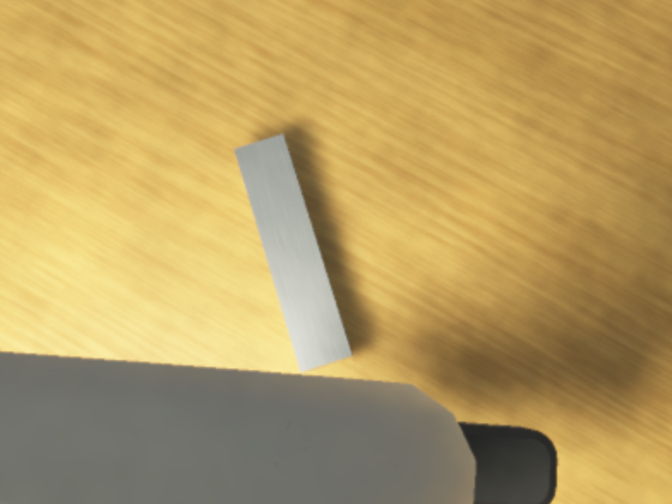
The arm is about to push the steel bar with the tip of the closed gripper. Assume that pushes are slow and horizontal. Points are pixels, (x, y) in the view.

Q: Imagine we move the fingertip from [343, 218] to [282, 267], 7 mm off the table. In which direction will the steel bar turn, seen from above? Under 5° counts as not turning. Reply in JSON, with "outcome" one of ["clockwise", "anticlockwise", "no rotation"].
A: {"outcome": "no rotation"}
